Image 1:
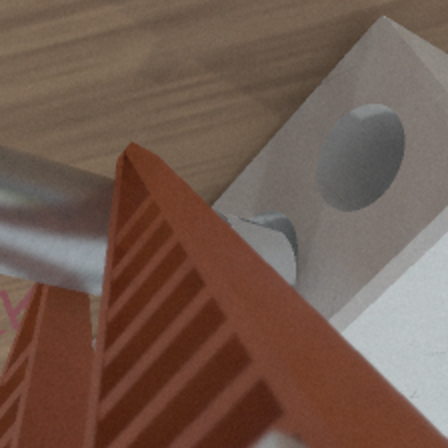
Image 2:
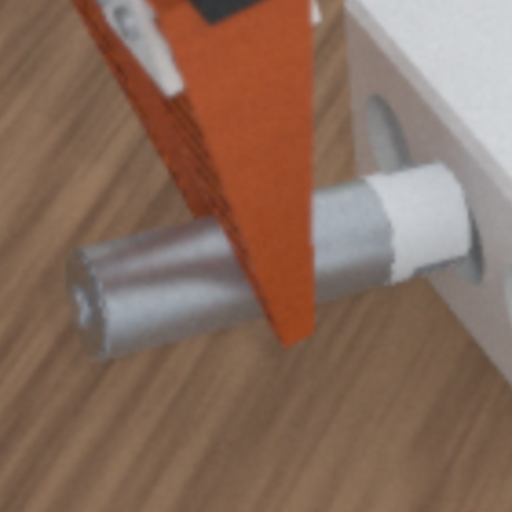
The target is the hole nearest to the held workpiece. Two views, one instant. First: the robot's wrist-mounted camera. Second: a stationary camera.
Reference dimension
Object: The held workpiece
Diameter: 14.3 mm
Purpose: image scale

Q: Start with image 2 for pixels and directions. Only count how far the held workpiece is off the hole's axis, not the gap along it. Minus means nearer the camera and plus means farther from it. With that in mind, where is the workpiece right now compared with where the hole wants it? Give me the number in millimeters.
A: -2 mm
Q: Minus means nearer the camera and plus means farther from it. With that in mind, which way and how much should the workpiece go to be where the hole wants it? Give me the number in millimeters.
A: +2 mm
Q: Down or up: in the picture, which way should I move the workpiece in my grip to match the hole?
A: down
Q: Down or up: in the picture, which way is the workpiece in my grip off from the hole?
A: up
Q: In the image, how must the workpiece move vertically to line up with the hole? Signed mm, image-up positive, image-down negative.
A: -3 mm
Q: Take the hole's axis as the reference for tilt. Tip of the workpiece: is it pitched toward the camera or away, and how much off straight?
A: Away, 5°
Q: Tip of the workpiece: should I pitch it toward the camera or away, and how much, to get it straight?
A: Toward, 5°
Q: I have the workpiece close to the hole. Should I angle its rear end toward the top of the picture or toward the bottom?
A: Bottom
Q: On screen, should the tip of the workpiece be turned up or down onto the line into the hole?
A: up
